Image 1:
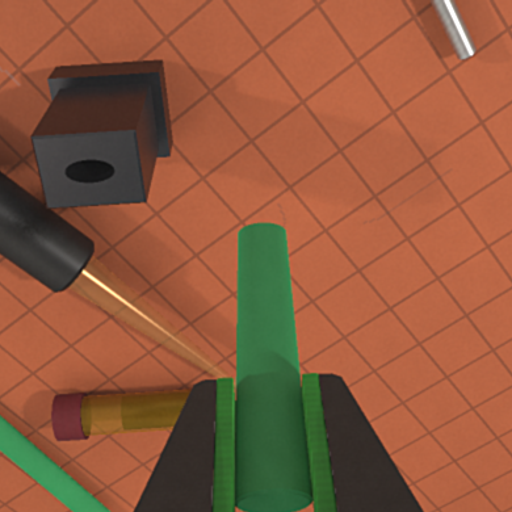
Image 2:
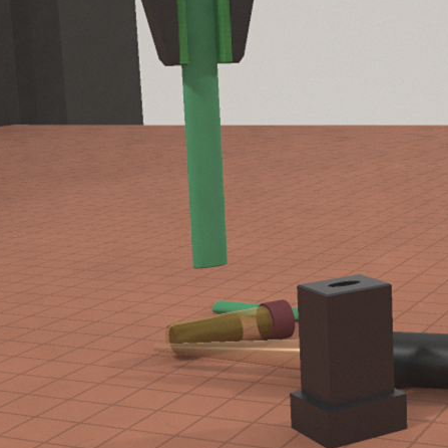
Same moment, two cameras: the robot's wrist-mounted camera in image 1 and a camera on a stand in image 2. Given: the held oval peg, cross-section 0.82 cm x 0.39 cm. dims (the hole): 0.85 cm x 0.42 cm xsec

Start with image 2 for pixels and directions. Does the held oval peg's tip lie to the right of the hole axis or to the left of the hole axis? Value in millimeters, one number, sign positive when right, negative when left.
-29.9
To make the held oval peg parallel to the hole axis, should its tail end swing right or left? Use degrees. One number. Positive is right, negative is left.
0
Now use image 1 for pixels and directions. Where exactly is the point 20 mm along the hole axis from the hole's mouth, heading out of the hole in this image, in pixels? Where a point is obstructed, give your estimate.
(68, 224)
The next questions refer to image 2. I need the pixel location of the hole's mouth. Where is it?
(344, 283)
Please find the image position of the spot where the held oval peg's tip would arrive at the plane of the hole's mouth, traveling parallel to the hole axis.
(212, 294)
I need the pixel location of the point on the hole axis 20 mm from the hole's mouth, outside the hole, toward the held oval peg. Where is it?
(341, 197)
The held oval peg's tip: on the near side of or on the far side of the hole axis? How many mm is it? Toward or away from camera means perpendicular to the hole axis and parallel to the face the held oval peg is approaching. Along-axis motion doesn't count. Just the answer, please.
4.6 mm to the near side
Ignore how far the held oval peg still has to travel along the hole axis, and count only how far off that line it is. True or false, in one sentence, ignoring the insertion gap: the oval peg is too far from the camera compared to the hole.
False, it is not too far from the camera.
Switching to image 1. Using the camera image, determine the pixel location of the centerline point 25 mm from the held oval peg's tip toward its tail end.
(265, 312)
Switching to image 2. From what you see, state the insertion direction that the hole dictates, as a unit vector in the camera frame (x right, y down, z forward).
[0.03, 0.98, 0.19]
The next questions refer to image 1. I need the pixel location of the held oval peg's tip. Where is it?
(261, 232)
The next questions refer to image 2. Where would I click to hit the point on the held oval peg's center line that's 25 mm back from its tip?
(204, 153)
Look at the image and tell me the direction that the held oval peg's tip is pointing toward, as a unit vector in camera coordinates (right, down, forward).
[0.03, 0.98, 0.18]
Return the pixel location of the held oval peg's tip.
(210, 266)
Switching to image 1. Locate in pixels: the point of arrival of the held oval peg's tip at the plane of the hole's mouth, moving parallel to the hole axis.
(261, 215)
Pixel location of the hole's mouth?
(89, 171)
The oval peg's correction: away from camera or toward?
Toward the camera.
